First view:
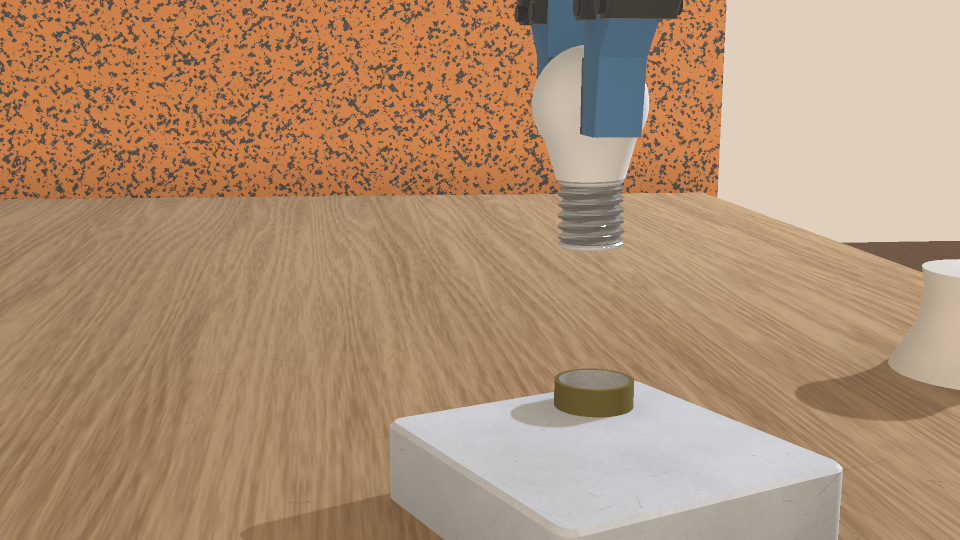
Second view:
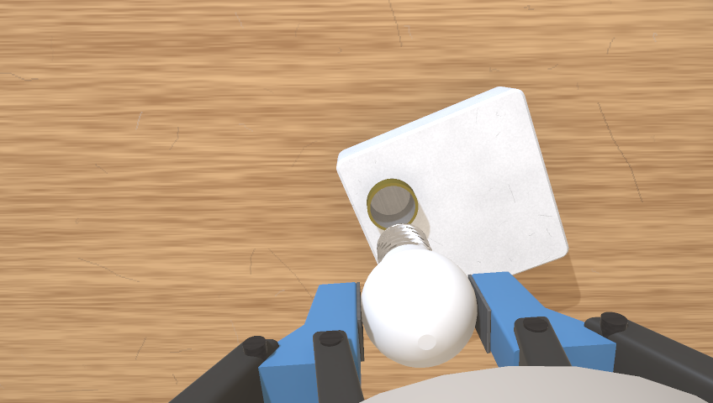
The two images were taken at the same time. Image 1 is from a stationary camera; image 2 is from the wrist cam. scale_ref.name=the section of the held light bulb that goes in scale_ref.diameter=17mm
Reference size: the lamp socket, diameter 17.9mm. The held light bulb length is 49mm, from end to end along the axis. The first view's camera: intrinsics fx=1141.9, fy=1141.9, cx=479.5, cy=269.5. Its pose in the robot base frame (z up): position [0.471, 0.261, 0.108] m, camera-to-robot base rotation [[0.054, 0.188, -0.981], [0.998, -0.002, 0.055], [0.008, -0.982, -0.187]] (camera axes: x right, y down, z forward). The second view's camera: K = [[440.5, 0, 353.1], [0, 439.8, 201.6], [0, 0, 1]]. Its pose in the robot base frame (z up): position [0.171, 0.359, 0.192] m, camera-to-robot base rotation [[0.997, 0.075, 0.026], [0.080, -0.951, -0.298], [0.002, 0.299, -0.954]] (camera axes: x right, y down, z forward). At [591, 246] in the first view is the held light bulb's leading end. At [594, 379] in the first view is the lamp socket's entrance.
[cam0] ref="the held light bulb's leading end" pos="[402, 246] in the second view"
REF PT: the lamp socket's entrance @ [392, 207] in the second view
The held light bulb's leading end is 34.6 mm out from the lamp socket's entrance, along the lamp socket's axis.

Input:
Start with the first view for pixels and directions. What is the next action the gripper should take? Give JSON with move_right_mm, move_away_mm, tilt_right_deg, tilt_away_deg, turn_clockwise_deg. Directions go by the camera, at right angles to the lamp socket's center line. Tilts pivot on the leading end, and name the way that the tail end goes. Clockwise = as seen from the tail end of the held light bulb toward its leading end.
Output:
{"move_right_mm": 1.7, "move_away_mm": 0.5, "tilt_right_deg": 2, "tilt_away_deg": 1, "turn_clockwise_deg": 0}
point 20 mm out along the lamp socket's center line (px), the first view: [596, 302]
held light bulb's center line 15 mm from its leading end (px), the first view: [590, 186]
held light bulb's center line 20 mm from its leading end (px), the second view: [409, 276]
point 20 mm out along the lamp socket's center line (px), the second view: [397, 225]
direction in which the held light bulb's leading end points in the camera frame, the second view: [-0.01, -0.33, 0.94]
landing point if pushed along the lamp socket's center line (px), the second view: [392, 211]
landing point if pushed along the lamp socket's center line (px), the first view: [587, 379]
